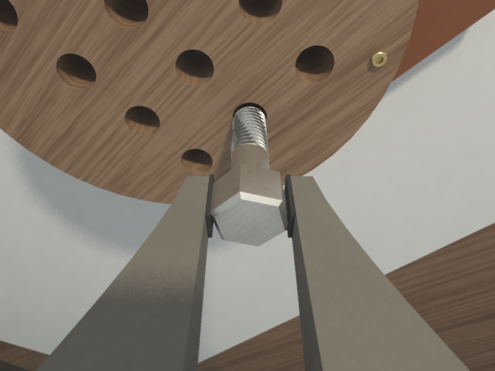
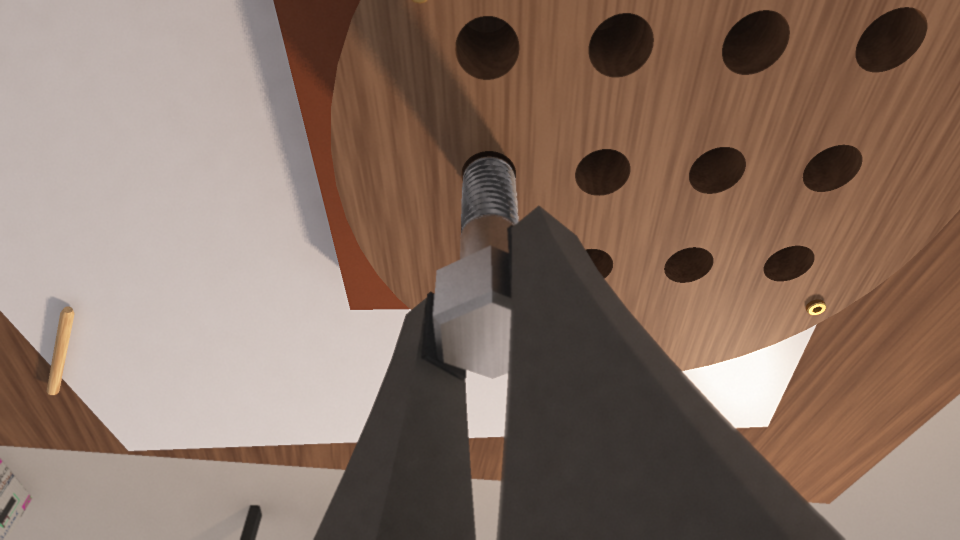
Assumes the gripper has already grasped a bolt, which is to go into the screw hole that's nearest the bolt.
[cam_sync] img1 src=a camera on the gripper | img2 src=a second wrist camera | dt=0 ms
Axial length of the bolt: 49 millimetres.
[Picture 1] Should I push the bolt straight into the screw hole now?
Yes. It's lined up and straight, so slide it straight in.
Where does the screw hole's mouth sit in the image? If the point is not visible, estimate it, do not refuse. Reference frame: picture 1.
[249, 118]
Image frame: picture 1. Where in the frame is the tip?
[249, 120]
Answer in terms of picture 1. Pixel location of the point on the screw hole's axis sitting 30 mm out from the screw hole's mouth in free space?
[250, 172]
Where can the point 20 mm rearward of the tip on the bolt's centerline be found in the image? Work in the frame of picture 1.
[249, 155]
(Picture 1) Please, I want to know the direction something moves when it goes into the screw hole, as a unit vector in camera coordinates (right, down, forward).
[0.00, -0.67, 0.74]
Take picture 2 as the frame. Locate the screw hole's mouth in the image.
[488, 175]
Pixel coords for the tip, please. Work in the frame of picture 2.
[488, 178]
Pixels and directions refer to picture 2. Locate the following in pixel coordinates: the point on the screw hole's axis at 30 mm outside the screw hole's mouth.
[490, 262]
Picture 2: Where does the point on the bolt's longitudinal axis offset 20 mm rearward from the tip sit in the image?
[490, 233]
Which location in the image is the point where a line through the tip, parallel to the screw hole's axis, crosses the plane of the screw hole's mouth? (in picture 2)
[488, 174]
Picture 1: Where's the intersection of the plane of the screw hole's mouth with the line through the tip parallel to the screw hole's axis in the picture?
[249, 118]
